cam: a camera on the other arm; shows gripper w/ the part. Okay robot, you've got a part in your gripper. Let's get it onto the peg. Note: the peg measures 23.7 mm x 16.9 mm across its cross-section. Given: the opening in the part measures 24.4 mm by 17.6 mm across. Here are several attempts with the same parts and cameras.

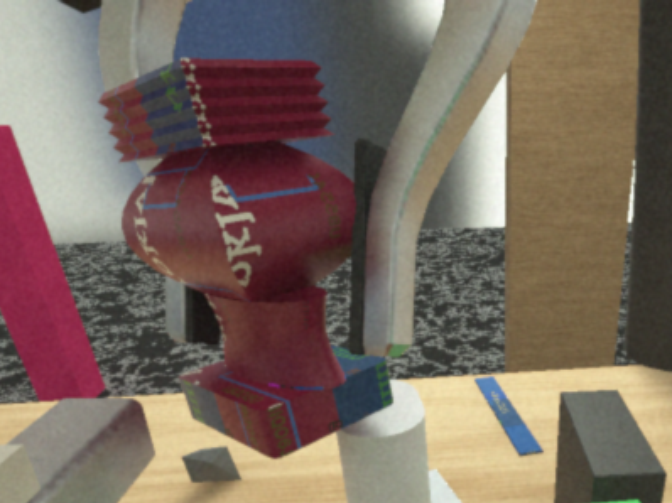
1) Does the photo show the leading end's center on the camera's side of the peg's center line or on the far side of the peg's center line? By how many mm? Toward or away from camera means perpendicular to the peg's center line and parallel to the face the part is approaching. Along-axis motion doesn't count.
Camera's side, 1 mm
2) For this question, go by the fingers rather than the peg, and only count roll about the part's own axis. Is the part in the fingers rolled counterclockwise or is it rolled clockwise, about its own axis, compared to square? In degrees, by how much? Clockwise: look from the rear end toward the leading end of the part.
Clockwise, 15°
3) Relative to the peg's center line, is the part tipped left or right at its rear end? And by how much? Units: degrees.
Left, 4°
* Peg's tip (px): [377, 405]
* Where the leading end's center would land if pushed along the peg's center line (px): [293, 420]

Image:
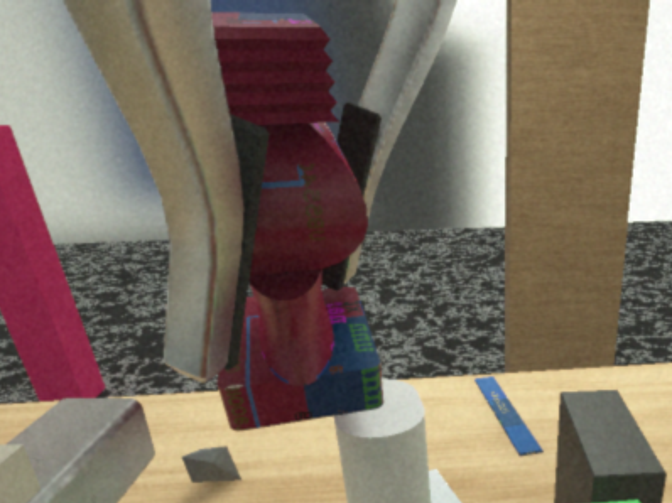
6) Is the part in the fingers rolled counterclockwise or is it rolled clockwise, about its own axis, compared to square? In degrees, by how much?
Counterclockwise, 30°
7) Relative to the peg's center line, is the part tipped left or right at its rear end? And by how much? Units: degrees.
0°
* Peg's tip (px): [377, 405]
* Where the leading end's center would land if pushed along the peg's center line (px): [310, 411]

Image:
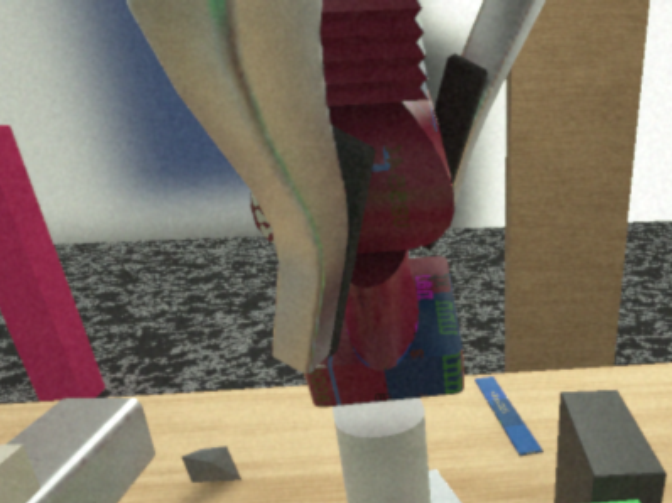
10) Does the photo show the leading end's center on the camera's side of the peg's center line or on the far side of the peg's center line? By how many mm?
Camera's side, 1 mm
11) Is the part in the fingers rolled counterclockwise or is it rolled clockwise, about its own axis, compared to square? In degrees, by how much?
Counterclockwise, 29°
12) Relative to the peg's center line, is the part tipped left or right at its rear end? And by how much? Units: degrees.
Left, 3°
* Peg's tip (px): [377, 405]
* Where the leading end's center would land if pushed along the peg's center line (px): [394, 407]

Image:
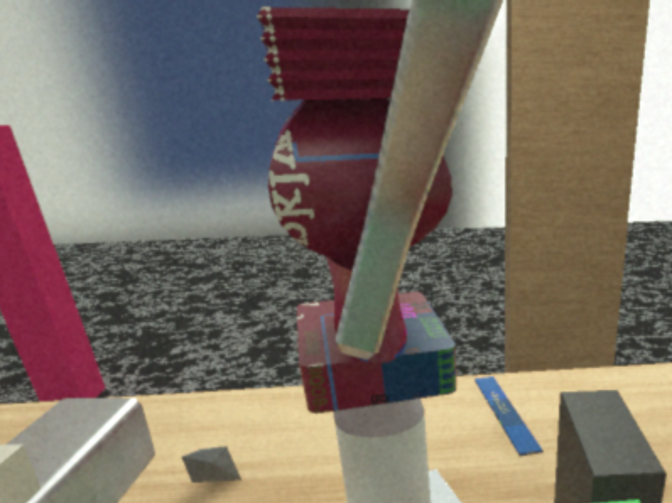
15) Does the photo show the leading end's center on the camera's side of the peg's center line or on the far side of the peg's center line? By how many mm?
0 mm
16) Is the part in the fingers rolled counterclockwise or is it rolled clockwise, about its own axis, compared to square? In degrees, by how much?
Counterclockwise, 9°
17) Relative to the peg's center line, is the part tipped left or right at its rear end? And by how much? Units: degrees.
0°
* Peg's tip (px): [377, 405]
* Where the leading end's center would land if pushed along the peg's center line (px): [378, 406]

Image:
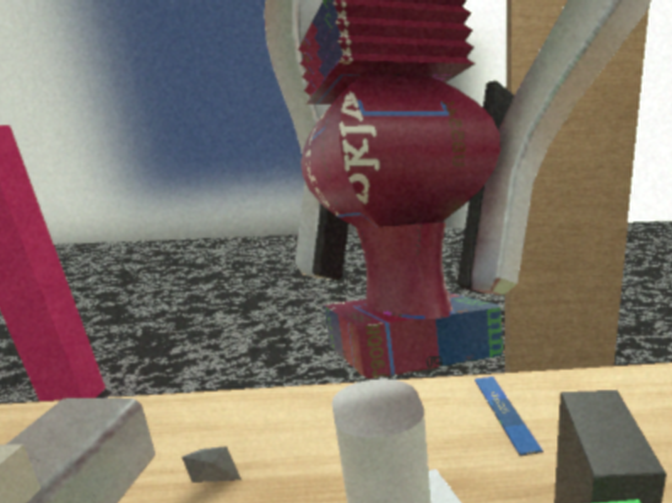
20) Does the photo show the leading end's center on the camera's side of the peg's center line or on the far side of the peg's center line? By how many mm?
Far side, 1 mm
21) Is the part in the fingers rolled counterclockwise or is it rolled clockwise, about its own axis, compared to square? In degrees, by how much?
Clockwise, 30°
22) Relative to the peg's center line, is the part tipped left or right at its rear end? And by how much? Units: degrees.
Left, 1°
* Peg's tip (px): [377, 405]
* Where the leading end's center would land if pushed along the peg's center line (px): [414, 400]

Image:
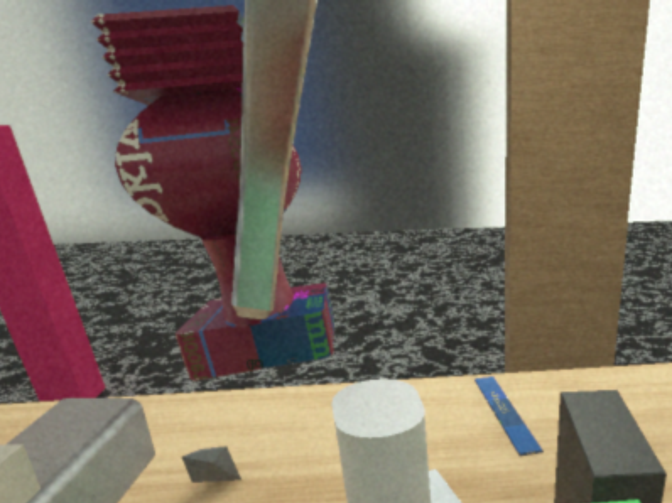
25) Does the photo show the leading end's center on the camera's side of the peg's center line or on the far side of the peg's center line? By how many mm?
Far side, 15 mm
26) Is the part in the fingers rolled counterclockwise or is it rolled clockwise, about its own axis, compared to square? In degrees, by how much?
Clockwise, 6°
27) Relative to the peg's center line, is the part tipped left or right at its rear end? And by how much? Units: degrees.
Left, 3°
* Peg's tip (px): [377, 405]
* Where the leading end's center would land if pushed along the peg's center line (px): [279, 386]

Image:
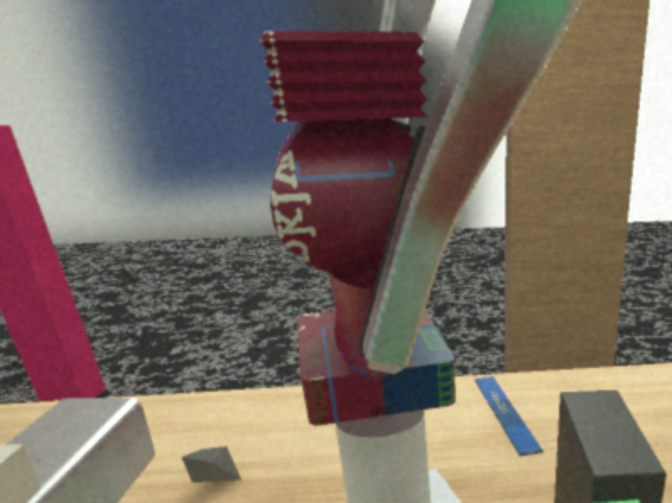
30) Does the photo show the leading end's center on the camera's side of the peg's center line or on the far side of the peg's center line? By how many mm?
0 mm
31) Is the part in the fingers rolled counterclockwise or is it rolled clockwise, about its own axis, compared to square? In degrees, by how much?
0°
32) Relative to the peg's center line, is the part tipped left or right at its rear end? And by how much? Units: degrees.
0°
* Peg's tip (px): [377, 405]
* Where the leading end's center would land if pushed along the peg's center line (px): [377, 405]

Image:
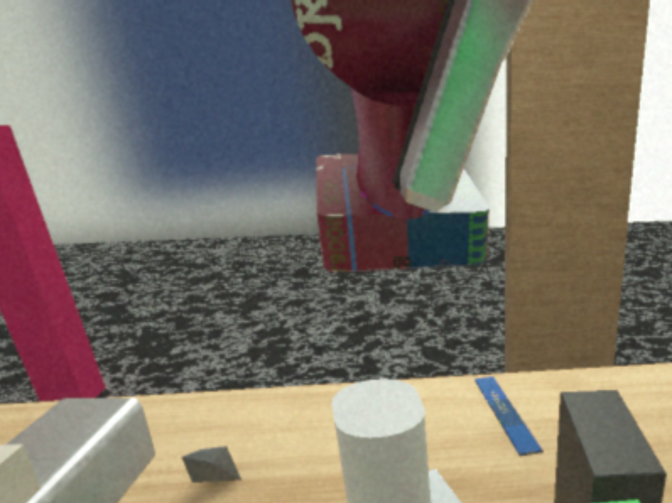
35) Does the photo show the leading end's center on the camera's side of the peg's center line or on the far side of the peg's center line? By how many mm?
Far side, 2 mm
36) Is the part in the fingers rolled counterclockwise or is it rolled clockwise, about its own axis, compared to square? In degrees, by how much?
Clockwise, 4°
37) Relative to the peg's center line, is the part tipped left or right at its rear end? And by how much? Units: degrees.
Right, 2°
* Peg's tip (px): [377, 405]
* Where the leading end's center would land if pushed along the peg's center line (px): [411, 398]
